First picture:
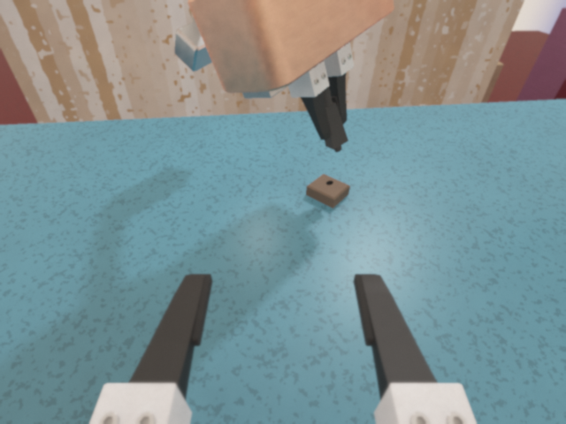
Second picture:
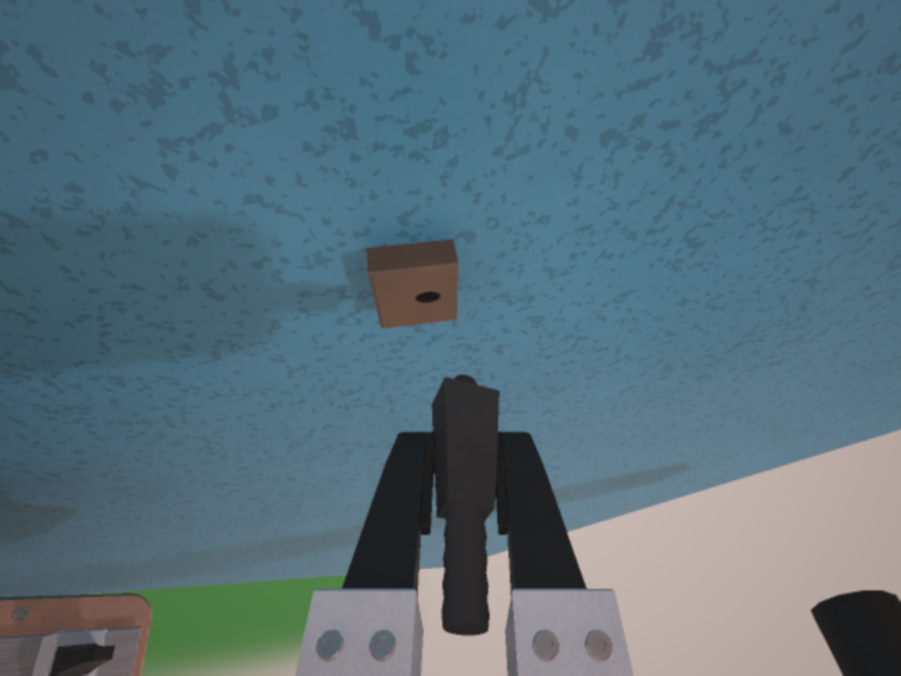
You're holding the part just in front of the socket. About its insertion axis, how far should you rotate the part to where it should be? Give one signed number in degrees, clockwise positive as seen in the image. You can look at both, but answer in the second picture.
-20.0°
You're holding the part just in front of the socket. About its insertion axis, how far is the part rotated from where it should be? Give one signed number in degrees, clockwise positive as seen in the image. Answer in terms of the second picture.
+20.0°
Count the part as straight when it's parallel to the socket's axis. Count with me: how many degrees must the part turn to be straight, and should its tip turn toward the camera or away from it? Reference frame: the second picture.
18.2 degrees, toward the camera.
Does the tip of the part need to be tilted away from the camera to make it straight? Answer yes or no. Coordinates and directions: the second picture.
no
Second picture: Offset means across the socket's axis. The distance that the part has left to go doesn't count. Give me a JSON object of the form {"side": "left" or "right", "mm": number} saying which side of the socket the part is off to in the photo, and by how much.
{"side": "right", "mm": 6}
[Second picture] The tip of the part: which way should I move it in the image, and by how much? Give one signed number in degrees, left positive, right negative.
7.9°
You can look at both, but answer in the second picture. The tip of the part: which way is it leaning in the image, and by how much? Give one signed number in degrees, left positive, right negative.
-7.9°
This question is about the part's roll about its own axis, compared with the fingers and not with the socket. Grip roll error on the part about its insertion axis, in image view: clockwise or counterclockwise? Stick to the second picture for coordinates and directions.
clockwise
